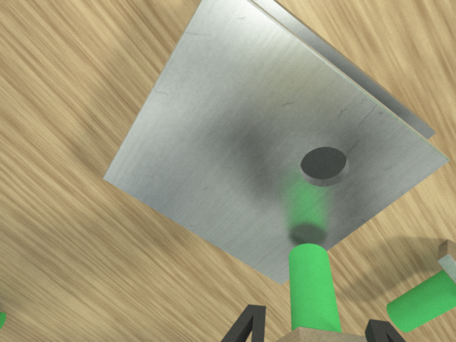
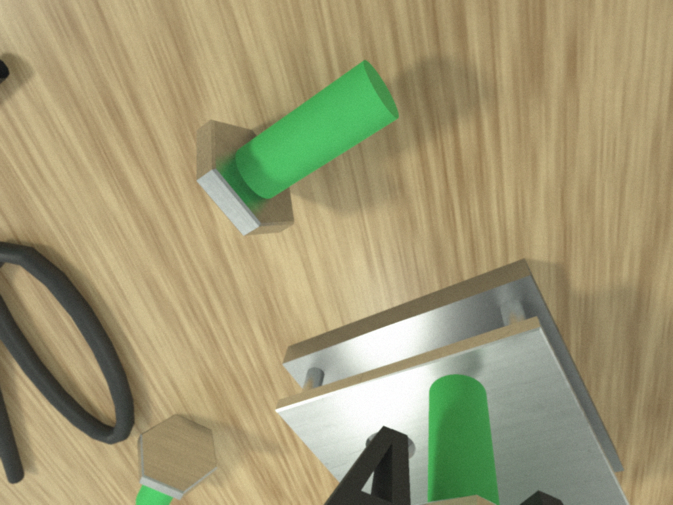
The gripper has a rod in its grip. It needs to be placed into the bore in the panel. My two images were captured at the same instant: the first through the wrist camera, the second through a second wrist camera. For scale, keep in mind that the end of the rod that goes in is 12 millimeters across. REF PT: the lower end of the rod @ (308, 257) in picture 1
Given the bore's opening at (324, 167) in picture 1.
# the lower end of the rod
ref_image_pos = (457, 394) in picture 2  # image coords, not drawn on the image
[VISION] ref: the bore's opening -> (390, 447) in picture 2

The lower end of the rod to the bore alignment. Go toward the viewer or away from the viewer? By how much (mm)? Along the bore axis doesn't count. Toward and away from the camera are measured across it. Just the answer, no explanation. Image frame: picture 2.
Away, 26 mm

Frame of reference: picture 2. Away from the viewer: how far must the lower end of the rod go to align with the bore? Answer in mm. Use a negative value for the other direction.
26

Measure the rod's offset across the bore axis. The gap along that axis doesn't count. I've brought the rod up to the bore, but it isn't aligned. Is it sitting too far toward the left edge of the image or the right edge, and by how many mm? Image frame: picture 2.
The right edge, 15 mm

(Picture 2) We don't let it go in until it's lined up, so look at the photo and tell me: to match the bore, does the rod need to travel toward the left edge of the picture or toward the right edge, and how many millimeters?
Toward the left edge, 15 mm
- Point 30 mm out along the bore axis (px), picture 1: (339, 248)
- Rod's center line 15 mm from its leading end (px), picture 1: (312, 299)
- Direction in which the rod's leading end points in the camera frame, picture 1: [0.13, -0.53, 0.84]
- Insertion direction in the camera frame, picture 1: [0.15, -0.53, 0.83]
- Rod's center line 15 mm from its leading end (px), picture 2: (460, 455)
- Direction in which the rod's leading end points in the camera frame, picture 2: [0.17, -0.52, 0.84]
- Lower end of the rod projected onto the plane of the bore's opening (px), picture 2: (455, 377)
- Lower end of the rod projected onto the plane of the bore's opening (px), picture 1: (307, 246)

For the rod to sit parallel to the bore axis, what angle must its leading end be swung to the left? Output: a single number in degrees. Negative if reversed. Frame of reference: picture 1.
-1

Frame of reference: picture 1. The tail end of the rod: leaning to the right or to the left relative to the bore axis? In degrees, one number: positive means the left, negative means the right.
-1
